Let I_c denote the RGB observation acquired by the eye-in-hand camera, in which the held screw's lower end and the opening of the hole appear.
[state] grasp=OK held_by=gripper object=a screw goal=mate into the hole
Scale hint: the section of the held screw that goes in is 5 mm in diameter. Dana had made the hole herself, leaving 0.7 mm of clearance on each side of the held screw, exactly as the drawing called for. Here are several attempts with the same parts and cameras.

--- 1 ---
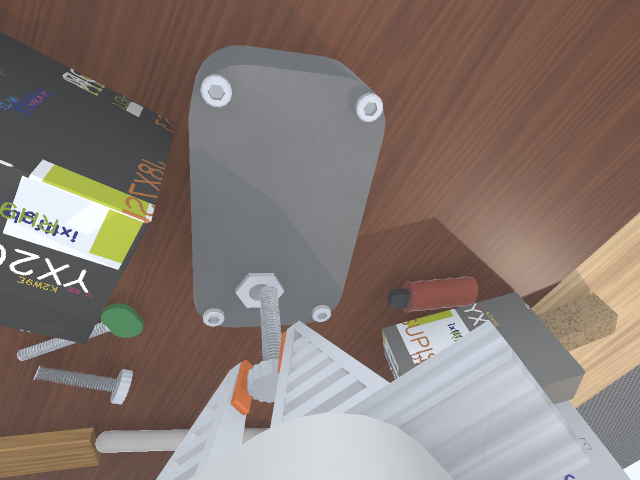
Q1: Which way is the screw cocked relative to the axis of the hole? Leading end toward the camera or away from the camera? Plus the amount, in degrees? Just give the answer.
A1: Toward, 2.4°
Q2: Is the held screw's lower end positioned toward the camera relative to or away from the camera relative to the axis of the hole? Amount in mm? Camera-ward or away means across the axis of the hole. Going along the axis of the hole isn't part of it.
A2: Toward, 2 mm
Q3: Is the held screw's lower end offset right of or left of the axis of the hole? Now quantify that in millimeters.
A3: Right, 2 mm
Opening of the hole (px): [260, 292]
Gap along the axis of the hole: 2 mm

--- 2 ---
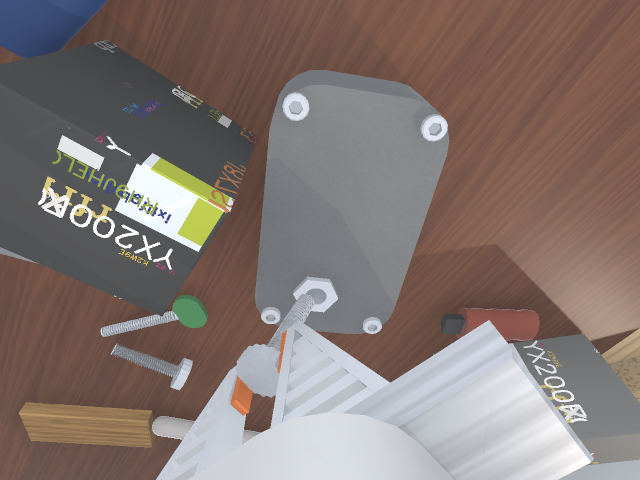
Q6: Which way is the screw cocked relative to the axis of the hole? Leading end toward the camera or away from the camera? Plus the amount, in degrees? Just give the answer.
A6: Away, 5.5°
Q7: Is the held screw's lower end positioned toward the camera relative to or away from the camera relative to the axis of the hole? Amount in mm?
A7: Toward, 4 mm
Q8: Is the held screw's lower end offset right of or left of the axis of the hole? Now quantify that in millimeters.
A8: Left, 3 mm
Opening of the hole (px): [315, 296]
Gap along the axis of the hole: 6 mm

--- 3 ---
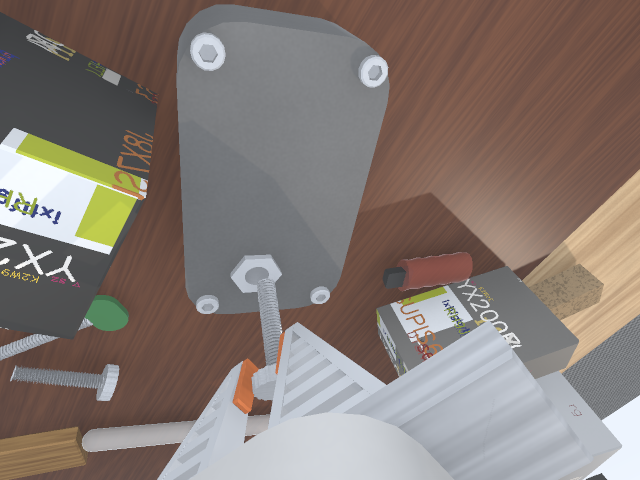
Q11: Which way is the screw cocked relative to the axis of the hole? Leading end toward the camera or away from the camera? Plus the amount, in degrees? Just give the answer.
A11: Toward, 9.2°
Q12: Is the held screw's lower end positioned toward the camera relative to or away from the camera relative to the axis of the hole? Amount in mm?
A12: Away, 3 mm
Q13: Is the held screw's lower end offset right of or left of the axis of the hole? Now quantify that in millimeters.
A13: Right, 2 mm
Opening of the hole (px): [256, 276]
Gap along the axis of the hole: 1 mm

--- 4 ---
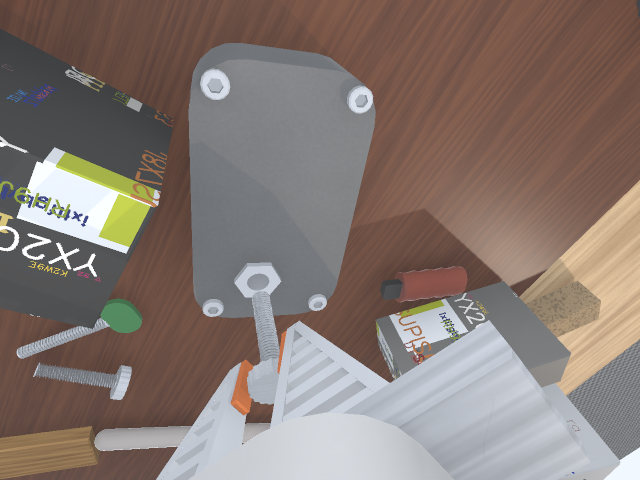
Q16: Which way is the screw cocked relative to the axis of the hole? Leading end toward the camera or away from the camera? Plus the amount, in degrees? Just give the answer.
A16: 0.0°
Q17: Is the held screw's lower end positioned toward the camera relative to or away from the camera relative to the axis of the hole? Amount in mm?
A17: 0 mm
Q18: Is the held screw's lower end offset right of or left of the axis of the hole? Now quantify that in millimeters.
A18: 0 mm
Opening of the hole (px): [258, 282]
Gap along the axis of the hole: 6 mm

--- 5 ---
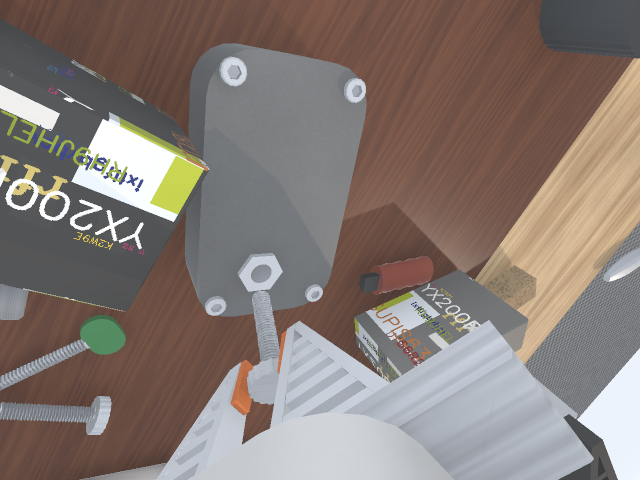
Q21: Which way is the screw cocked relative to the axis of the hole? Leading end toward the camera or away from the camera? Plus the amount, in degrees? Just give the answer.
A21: Toward, 0.8°
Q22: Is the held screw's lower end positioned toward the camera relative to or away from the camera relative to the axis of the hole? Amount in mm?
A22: Away, 1 mm
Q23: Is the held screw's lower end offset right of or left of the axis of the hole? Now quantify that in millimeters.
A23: Left, 4 mm
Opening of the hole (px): [261, 273]
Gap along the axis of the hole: 8 mm

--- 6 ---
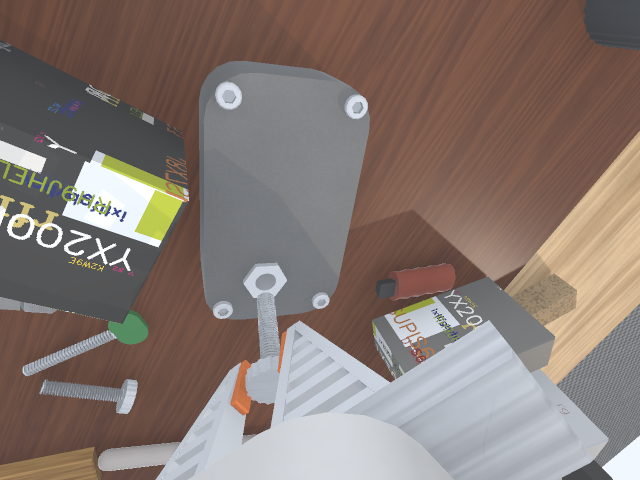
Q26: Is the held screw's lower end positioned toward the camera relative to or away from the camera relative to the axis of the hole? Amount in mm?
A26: Toward, 3 mm
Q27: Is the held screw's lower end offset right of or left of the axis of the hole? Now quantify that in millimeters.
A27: Left, 2 mm
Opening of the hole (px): [265, 282]
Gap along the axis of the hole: 11 mm

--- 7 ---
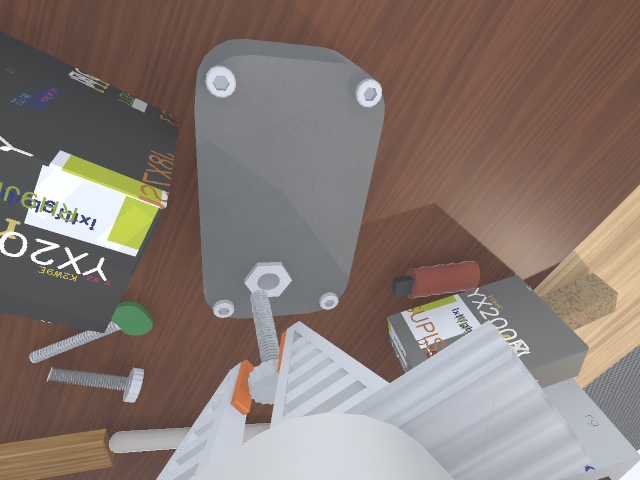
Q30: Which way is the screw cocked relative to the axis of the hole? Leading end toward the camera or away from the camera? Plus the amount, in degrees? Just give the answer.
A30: Toward, 1.6°
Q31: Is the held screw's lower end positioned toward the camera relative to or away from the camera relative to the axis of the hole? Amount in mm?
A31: 0 mm
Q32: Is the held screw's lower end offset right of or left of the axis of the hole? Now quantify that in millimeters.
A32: Left, 3 mm
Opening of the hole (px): [268, 281]
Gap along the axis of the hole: 5 mm

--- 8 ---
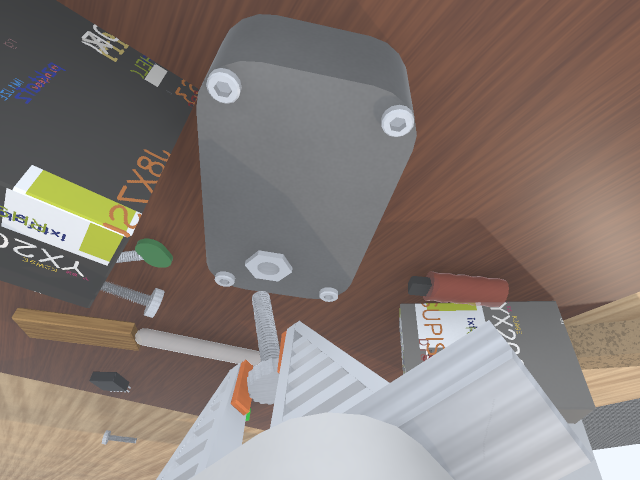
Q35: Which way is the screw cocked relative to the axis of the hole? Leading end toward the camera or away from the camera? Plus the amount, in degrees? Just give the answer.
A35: Away, 17.9°
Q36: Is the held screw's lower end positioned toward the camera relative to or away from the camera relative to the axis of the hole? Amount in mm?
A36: Away, 2 mm
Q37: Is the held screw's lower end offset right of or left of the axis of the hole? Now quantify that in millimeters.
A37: Left, 1 mm
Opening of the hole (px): [268, 268]
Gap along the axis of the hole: 8 mm
